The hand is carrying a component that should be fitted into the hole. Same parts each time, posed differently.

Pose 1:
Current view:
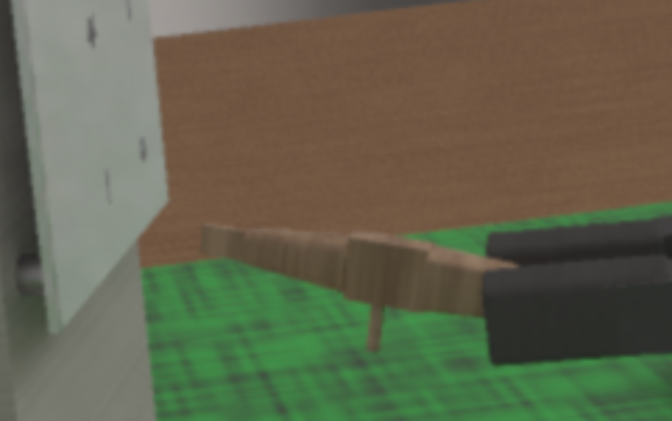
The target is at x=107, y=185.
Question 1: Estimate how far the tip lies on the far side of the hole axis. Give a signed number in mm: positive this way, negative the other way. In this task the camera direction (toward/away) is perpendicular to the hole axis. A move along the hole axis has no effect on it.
1.5

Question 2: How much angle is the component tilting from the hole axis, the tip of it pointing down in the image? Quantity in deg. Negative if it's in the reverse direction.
-11

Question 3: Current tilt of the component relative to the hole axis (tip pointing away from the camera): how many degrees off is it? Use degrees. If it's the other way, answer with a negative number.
4

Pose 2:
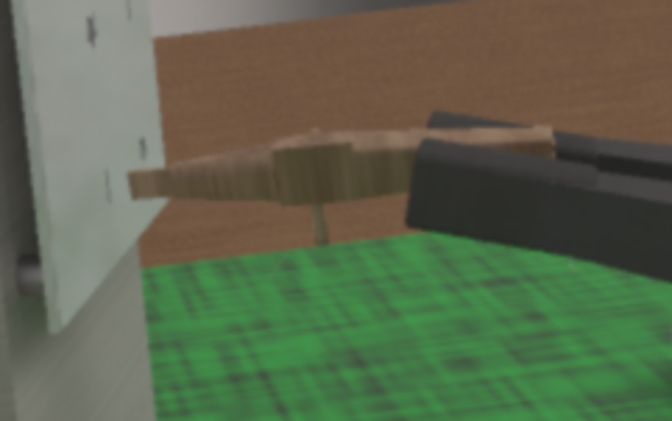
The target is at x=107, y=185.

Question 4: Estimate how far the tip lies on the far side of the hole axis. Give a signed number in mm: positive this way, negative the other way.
0.0

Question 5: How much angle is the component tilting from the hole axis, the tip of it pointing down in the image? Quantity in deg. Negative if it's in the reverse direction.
3

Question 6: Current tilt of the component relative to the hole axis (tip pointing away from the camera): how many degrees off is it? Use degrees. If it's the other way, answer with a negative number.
-1

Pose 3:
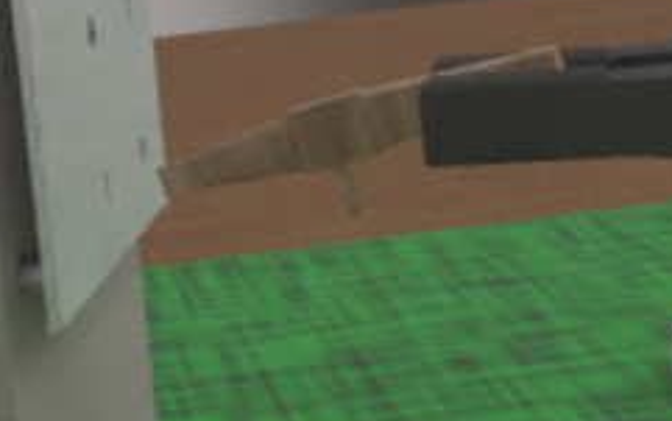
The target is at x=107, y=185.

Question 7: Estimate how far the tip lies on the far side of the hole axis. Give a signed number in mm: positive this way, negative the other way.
2.7

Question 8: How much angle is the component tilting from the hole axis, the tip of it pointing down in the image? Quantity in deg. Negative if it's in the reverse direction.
13

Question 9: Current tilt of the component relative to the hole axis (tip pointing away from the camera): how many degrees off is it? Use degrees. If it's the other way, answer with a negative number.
11

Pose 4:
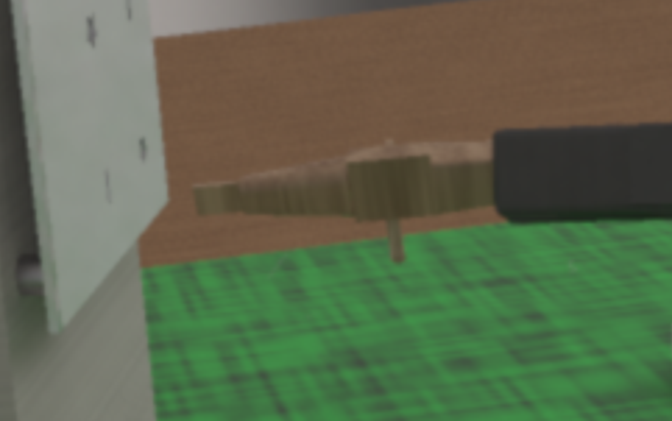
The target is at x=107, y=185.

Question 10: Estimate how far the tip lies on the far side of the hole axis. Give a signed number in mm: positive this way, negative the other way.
-8.5

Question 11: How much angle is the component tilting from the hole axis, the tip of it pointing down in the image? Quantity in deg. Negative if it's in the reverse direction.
3

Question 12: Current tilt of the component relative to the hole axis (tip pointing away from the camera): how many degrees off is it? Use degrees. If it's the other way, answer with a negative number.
0

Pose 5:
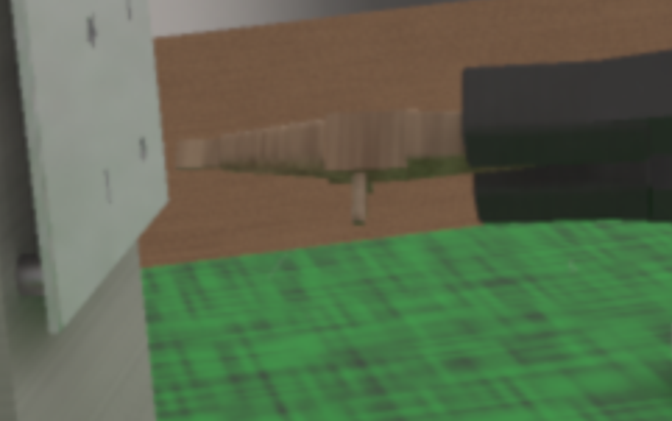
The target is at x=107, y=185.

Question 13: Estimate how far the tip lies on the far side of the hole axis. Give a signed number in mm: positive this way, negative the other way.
-0.6

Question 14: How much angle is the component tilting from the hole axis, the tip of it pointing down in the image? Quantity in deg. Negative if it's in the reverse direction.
0

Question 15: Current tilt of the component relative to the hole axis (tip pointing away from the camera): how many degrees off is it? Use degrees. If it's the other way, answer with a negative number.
0

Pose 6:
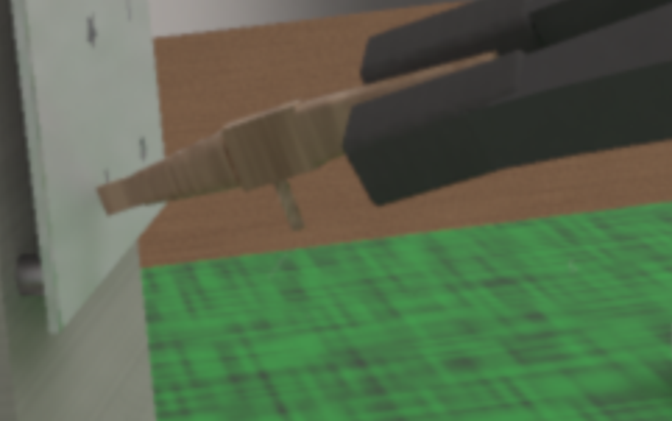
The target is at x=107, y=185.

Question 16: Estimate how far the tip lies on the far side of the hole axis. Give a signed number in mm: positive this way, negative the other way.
-5.7

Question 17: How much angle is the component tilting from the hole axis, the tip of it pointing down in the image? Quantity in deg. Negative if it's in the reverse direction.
14

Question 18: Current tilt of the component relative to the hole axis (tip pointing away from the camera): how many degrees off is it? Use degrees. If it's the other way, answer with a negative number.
13

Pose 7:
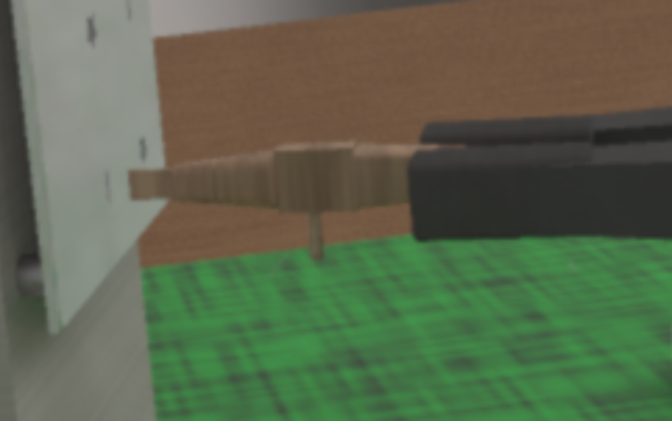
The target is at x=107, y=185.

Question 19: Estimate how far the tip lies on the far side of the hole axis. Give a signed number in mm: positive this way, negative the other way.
0.0

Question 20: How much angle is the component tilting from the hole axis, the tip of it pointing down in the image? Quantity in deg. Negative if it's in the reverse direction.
0

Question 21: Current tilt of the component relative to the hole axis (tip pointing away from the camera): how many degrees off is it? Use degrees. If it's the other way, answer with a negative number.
0

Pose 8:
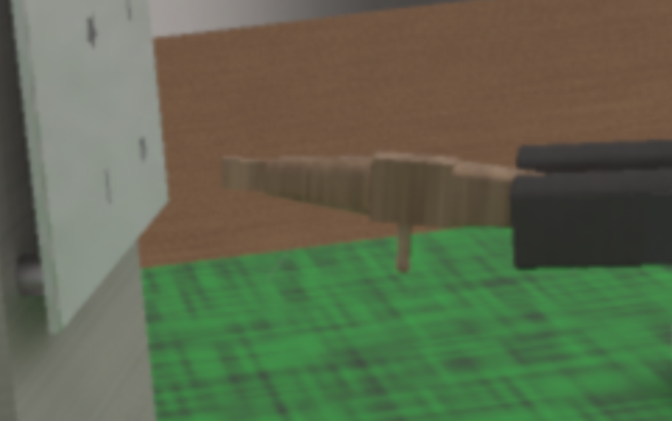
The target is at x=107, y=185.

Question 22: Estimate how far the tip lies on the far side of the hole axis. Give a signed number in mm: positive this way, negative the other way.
0.5

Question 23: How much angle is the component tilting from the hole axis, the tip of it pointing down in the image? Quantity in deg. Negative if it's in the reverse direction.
-7

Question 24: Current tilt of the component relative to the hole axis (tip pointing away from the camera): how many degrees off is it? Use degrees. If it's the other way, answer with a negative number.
2
